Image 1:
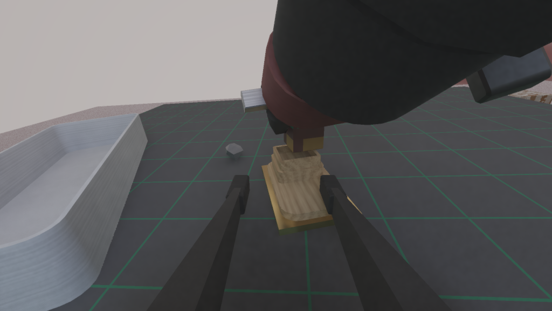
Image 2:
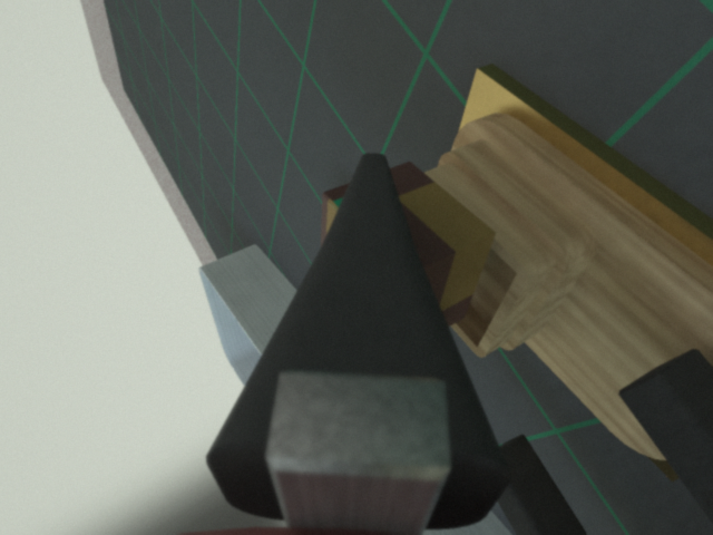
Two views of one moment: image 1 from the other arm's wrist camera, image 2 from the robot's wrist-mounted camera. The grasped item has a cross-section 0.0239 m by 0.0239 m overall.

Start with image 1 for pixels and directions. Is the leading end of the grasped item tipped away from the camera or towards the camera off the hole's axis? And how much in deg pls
Towards, 0.6°

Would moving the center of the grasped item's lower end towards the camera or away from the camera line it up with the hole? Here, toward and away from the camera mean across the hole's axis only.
Towards
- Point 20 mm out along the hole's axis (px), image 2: [375, 309]
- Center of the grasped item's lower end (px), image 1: [302, 145]
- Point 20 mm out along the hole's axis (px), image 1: [294, 126]
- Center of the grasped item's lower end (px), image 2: [439, 240]
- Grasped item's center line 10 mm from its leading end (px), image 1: [302, 133]
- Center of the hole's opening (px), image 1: [295, 151]
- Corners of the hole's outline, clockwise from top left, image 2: [425, 185], [517, 273], [477, 347], [404, 266]
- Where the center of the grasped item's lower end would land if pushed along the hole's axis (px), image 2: [448, 235]

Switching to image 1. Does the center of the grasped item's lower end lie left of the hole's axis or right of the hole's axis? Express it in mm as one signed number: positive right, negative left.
6

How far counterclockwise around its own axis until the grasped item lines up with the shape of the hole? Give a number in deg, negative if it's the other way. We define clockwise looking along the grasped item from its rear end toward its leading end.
-4.3

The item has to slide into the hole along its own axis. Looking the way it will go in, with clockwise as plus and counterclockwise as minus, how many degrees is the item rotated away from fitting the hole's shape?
-4.3°
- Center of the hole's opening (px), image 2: [452, 269]
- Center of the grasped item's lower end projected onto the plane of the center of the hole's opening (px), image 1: [302, 148]
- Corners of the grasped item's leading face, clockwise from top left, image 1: [283, 141], [310, 138], [323, 148], [293, 152]

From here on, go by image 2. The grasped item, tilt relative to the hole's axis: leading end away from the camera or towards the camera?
Away

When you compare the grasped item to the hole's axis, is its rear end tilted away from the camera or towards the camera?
Towards

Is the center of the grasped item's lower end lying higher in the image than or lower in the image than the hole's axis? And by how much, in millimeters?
Higher, 6 mm

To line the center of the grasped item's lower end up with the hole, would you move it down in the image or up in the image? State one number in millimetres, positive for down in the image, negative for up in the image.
6
